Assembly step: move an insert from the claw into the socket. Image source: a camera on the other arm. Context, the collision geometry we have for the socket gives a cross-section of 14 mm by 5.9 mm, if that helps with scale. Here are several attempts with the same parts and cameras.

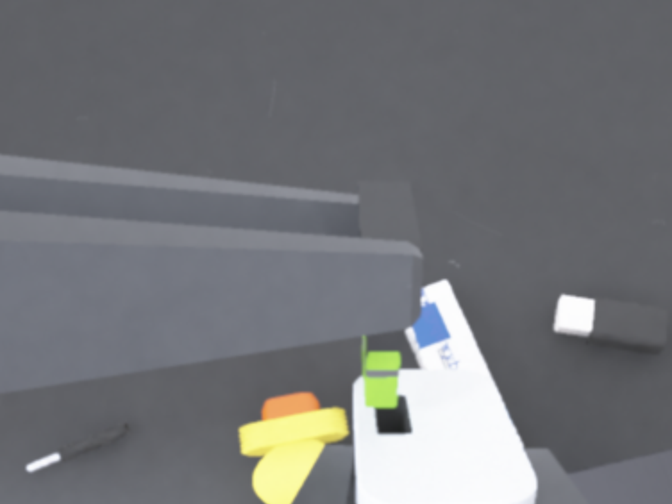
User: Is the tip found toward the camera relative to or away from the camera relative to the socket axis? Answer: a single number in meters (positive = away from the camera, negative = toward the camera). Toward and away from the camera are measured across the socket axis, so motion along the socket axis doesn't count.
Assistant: 0.000
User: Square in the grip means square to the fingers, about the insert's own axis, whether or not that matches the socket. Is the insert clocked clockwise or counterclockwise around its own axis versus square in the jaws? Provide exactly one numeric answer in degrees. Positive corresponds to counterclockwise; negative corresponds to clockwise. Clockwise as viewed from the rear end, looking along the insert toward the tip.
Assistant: 0

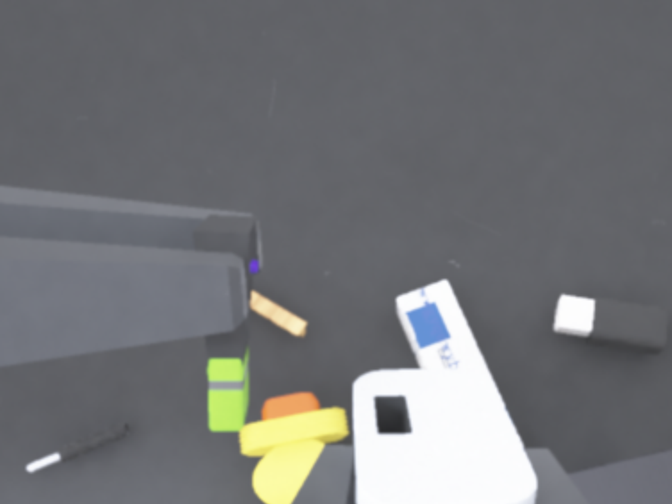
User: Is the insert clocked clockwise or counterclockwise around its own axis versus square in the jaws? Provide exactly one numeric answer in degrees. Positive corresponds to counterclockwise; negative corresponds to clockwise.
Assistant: 2

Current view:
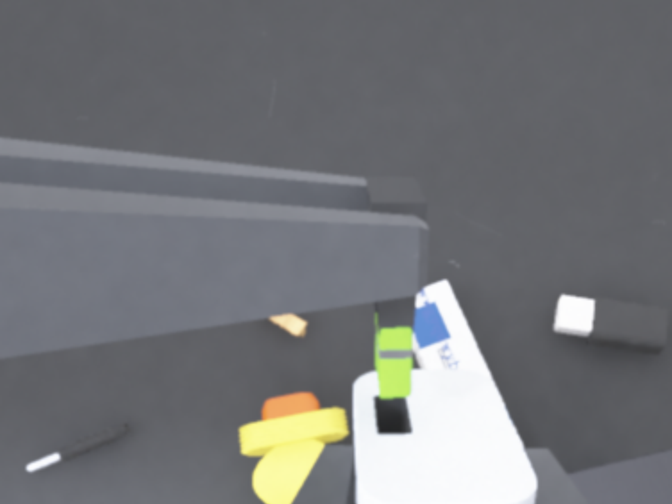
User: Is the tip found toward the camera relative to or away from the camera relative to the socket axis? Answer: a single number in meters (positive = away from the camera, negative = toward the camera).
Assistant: 0.000
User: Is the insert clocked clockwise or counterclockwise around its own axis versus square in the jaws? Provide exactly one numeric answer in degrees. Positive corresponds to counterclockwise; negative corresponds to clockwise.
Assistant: 0

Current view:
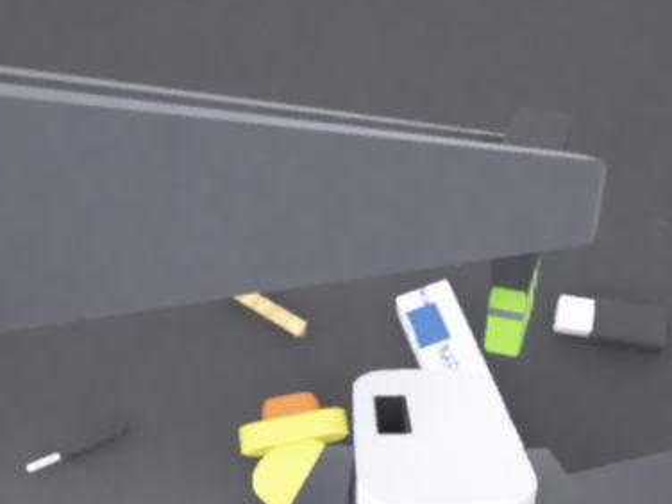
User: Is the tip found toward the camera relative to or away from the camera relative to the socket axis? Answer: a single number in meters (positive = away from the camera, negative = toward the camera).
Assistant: 0.000
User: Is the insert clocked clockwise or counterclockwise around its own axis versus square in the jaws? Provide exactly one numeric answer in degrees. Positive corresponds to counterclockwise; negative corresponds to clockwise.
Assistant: -31
